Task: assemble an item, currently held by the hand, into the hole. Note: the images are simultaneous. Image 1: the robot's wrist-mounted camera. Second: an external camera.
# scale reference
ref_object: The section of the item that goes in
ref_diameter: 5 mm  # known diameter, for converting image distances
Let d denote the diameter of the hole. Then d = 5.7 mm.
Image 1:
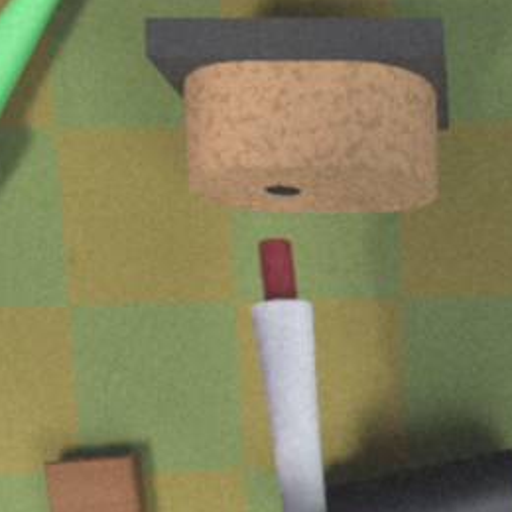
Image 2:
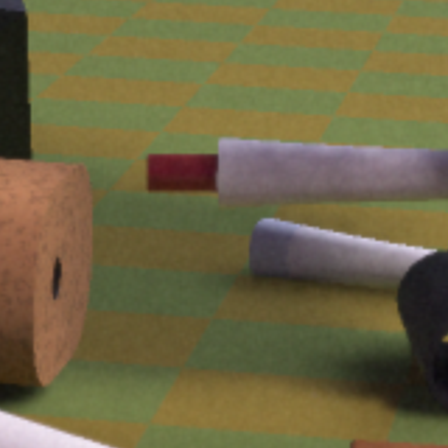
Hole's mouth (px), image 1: x=283, y=190
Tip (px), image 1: x=274, y=242
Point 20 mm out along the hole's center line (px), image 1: x=286, y=315
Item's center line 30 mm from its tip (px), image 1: x=296, y=444
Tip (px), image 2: x=148, y=172
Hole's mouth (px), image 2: x=56, y=278
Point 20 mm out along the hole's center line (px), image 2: x=205, y=289
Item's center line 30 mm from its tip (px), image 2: x=377, y=174
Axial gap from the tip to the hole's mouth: 0.0115 m
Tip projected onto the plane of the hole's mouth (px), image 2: x=62, y=166
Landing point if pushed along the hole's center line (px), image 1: x=272, y=162
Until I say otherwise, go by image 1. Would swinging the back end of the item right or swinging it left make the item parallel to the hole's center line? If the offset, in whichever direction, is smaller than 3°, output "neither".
Left
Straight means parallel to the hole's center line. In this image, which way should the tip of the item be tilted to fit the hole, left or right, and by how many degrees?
Right, 5 degrees
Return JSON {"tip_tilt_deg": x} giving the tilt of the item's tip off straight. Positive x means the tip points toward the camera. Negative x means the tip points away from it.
{"tip_tilt_deg": -4}
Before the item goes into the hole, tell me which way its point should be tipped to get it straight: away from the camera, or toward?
Toward
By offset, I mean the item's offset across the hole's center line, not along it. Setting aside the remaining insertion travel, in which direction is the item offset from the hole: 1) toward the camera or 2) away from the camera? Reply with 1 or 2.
1
